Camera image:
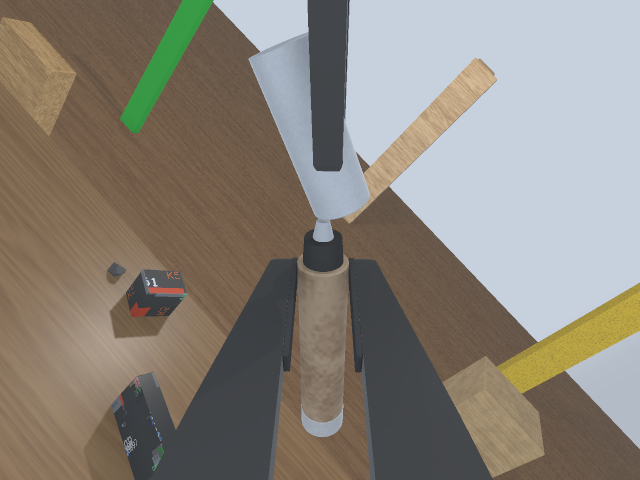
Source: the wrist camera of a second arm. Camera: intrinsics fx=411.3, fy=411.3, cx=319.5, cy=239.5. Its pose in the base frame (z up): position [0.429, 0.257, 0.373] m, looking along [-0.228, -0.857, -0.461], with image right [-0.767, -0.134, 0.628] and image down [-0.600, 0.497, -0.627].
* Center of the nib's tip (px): (323, 220)
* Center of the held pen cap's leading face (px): (342, 204)
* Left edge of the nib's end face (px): (316, 220)
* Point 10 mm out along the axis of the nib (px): (323, 187)
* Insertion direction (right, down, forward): [0.00, 0.87, 0.50]
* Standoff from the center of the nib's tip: 6 mm
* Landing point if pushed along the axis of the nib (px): (341, 222)
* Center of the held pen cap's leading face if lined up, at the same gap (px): (323, 201)

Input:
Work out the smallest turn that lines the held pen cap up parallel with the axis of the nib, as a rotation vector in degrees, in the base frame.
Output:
[2, -20, -2]

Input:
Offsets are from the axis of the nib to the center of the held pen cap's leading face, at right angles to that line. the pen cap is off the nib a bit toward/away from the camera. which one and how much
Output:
toward, 1 mm

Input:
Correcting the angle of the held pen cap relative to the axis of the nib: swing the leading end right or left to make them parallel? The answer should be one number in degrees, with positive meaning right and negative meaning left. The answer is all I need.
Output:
-20.5

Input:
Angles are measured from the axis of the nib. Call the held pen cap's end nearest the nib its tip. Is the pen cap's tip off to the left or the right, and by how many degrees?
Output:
The right, 20.5°

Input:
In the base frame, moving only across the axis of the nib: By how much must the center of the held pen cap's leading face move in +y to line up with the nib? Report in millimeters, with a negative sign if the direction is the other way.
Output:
-1

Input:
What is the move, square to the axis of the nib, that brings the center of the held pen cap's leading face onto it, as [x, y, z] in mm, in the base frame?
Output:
[4.0, -0.8, -3.3]

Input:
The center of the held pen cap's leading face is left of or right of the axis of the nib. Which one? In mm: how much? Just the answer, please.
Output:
Right, 5 mm

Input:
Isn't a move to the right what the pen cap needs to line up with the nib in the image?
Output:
No
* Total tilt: 20.5°
